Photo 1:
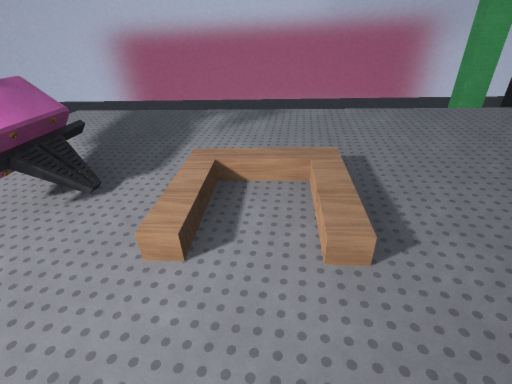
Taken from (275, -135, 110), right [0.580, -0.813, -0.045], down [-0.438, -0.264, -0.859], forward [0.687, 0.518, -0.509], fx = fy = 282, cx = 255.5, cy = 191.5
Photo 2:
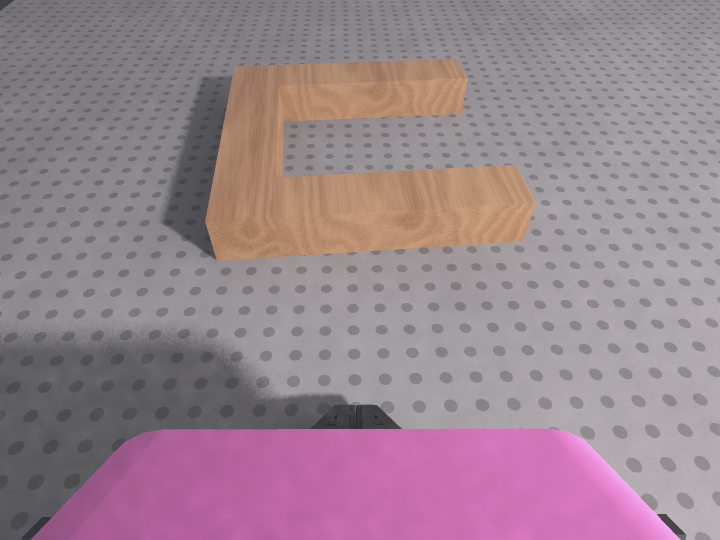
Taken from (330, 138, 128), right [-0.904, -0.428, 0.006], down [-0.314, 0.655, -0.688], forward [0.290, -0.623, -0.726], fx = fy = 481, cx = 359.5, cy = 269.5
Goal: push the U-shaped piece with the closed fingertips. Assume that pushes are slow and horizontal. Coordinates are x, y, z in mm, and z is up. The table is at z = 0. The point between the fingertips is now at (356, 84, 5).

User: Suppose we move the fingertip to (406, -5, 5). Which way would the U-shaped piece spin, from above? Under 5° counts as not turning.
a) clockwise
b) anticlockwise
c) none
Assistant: c

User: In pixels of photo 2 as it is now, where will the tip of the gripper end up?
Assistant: (339, 189)

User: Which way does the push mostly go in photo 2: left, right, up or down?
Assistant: up

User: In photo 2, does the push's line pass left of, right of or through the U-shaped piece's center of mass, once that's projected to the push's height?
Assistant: Through it
